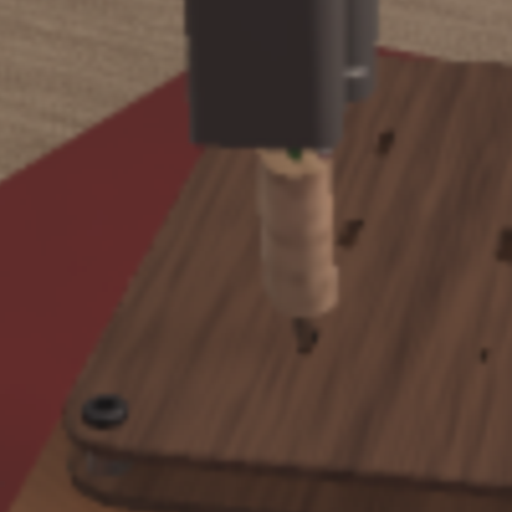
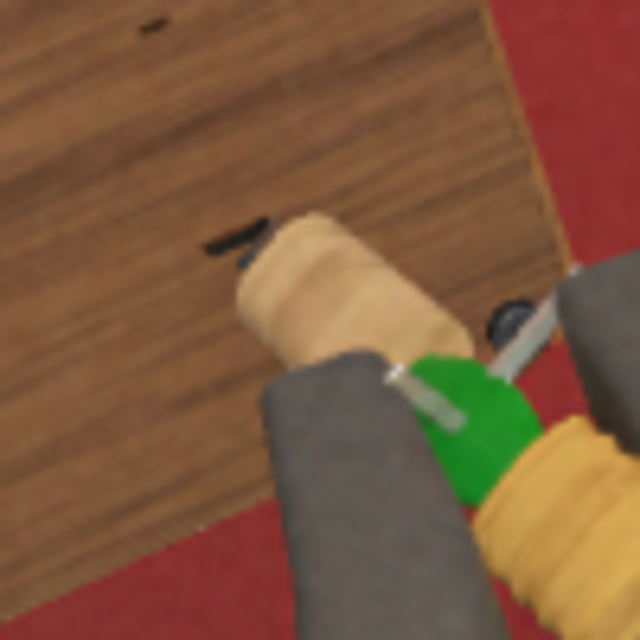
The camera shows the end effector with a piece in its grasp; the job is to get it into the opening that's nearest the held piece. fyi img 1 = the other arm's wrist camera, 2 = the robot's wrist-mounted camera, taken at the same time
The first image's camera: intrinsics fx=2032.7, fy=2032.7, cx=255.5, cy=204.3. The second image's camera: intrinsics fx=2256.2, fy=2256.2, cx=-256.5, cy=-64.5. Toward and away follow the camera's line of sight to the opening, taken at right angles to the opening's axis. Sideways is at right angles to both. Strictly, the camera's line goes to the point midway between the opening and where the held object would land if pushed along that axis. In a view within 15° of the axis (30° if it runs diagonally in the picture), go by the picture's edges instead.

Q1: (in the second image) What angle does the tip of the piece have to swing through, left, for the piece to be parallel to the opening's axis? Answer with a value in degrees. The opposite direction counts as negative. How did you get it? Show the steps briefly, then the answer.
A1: Tip at (259, 244)
30 mm back along its center line: (453, 418)
If it were straight, that would be at (424, 433)
The difference has a component of 31.1 px right
At about 15.01 px/mm, that's 31.1 / 15.01 = 2.1 mm
Its tail end leans asin(2.1 / 30) = 4° that way, so its tip points left
So: -4

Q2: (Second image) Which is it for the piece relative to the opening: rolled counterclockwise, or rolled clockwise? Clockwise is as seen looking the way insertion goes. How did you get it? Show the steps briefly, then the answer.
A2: Across its tip, its midline runs from (239, 267) to (279, 220)
Matched to the opening, that would run from (232, 258) to (286, 230)
So it's rolled about 27° counterclockwise
So: Counterclockwise

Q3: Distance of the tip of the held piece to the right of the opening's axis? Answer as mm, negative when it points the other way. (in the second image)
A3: +1.0
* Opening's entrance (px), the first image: (308, 341)
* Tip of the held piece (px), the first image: (301, 337)
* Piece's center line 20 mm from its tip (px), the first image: (294, 184)
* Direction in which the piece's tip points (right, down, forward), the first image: [0.05, 0.86, 0.51]
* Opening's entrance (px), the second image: (237, 238)
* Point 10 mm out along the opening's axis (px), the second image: (284, 293)
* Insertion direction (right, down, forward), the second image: [-0.15, -0.29, 0.94]
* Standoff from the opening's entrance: 1.3 mm
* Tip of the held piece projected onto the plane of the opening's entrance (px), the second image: (253, 237)
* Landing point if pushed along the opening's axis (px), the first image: (301, 346)

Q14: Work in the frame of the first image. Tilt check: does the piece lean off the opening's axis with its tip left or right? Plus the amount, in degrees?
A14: Right, 1°
